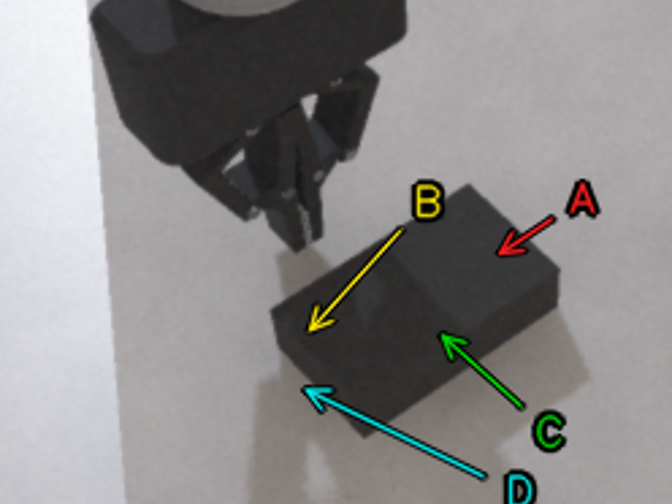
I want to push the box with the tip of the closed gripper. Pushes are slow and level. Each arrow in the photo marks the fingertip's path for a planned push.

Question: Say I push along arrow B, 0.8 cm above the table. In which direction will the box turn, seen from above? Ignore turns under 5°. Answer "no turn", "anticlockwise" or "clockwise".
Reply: anticlockwise
